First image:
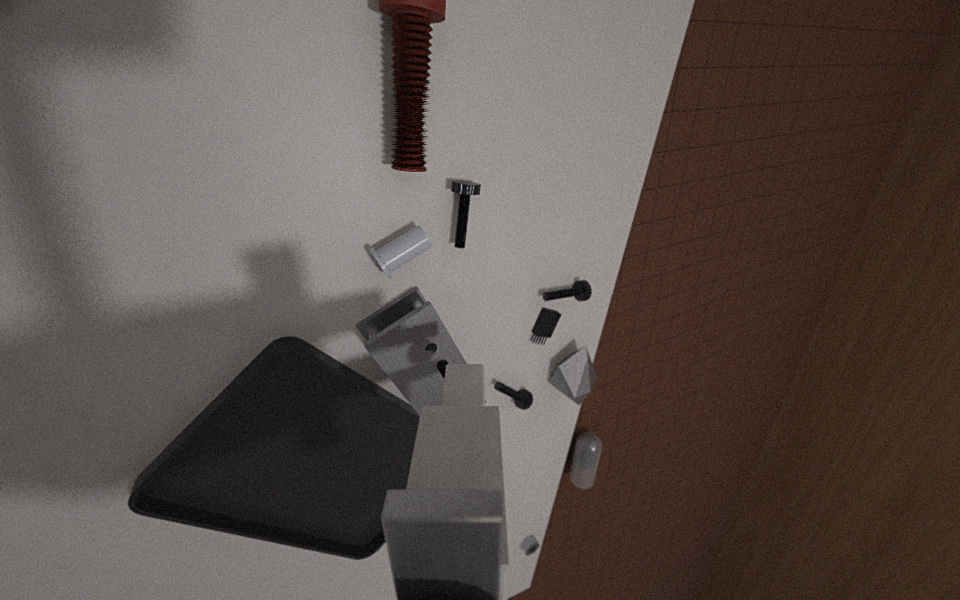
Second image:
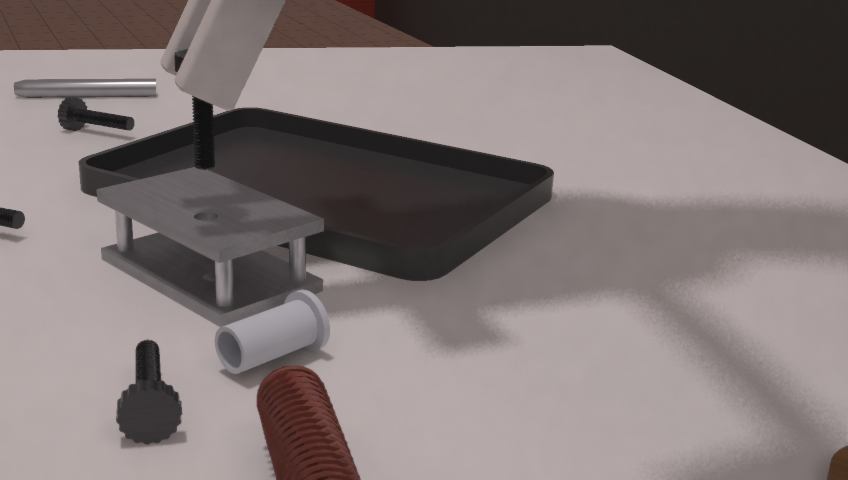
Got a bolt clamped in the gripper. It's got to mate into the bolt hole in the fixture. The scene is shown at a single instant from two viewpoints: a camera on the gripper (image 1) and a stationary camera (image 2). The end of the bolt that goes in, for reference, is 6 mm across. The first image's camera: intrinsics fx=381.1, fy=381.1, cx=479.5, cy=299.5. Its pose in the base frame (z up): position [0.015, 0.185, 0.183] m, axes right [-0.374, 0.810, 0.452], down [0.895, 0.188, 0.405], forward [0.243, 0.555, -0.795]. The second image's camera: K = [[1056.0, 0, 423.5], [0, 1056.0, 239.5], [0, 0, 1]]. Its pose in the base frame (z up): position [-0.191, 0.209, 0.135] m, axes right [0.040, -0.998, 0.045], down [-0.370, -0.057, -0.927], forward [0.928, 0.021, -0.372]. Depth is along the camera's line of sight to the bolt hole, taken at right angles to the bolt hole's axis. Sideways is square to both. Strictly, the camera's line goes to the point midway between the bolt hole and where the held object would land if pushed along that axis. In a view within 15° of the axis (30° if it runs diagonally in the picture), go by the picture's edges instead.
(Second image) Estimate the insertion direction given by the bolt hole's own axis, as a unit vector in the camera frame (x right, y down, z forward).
[-0.05, 0.93, 0.37]
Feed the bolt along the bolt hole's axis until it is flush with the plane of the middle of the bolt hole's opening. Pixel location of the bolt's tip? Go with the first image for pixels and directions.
(430, 348)
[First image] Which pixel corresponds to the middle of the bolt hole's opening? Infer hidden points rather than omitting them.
(431, 348)
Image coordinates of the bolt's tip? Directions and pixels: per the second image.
(204, 166)
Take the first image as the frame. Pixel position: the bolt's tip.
(441, 364)
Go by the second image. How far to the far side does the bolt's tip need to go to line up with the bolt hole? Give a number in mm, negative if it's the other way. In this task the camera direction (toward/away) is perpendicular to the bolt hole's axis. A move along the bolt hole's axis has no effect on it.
0.2
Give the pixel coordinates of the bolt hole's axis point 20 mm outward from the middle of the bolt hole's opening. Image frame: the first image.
(445, 369)
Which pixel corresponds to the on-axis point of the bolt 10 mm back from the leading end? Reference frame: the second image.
(203, 133)
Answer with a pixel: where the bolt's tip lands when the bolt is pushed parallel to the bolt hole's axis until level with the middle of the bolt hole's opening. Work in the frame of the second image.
(206, 216)
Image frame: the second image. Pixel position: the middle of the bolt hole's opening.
(205, 216)
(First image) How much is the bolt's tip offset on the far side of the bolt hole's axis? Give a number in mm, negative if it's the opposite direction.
-0.3
